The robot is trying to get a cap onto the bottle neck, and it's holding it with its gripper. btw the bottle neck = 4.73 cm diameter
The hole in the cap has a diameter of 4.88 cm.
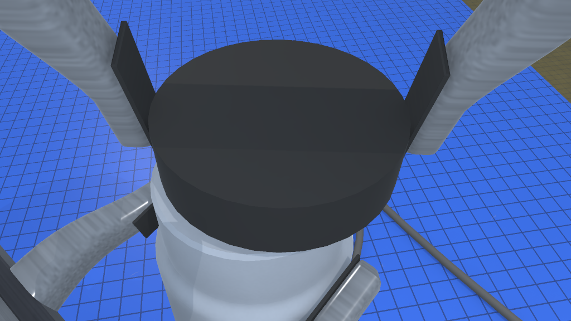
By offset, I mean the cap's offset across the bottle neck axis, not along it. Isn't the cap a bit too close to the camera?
Yes
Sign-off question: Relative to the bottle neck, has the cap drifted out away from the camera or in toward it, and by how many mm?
In toward the camera, 0.7 mm
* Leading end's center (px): (279, 153)
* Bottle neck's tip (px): (253, 170)
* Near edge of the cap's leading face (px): (282, 253)
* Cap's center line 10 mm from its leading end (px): (279, 119)
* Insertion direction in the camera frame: [-0.03, 0.70, 0.71]
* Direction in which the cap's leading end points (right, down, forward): [-0.03, 0.70, 0.71]
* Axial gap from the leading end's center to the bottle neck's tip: 6.3 mm
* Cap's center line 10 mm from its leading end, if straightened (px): (279, 119)
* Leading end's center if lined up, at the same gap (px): (252, 151)
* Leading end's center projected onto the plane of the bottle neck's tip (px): (278, 173)
